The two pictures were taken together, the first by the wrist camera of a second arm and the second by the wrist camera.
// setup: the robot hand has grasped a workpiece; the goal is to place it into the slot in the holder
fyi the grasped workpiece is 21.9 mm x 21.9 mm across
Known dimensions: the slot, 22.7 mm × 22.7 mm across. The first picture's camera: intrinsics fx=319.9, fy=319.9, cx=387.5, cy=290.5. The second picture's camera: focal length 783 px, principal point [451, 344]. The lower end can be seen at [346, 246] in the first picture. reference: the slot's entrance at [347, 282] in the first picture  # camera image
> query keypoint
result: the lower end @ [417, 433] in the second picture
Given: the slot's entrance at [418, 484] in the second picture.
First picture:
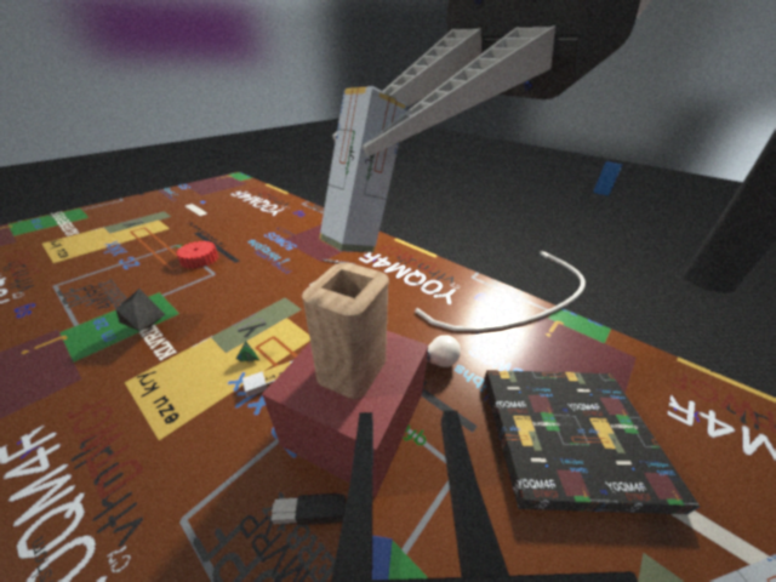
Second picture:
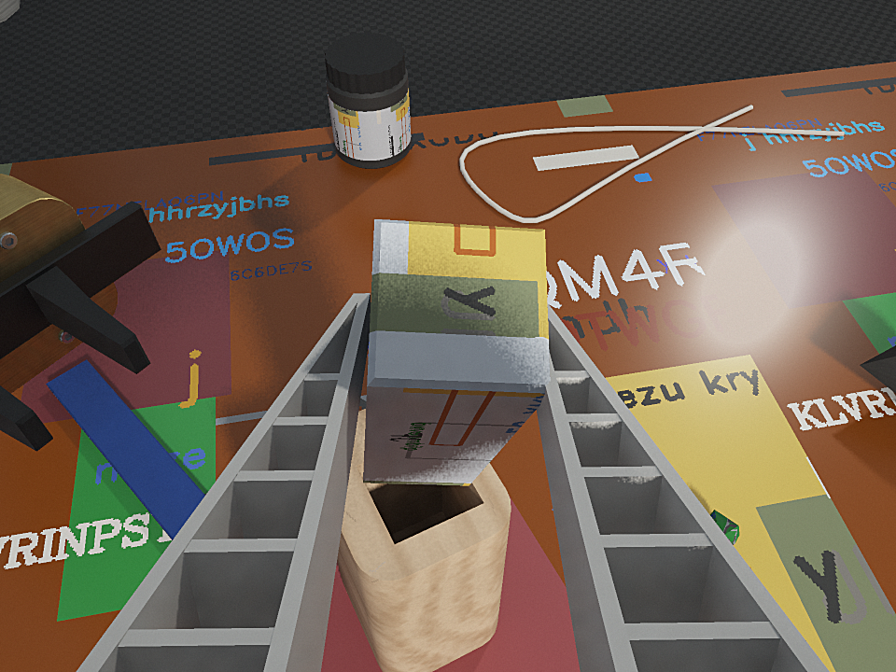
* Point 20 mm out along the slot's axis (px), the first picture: [345, 253]
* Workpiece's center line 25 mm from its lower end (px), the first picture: [355, 200]
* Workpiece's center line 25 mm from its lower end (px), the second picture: [427, 403]
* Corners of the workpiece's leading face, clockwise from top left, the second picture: [371, 385], [464, 388], [464, 482], [367, 479]
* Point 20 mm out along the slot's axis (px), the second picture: [415, 437]
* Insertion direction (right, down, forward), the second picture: [0.00, 0.64, 0.77]
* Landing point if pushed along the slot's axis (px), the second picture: [420, 488]
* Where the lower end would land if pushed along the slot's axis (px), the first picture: [348, 281]
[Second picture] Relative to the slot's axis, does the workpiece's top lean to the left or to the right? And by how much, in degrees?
5 degrees right
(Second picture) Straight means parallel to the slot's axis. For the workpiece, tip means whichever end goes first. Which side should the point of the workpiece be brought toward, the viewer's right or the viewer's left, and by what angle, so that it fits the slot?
The viewer's right, 5°
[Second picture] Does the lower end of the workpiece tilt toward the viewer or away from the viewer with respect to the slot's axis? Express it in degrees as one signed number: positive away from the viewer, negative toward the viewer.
21
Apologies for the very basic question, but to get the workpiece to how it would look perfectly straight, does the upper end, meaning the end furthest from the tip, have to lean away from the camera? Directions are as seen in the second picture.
Yes
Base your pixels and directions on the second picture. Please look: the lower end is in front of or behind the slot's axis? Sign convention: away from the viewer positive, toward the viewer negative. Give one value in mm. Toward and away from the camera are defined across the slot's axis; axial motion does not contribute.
-1
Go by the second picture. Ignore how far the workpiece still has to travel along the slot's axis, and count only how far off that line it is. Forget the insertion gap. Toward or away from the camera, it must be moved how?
Away from the camera
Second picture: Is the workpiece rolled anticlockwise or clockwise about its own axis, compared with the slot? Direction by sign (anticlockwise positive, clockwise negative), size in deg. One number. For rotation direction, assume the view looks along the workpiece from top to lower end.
-26
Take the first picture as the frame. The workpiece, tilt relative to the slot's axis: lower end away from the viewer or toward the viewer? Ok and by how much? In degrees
17 degrees toward
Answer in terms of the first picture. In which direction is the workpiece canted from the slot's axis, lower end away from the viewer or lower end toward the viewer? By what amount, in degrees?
17 degrees toward
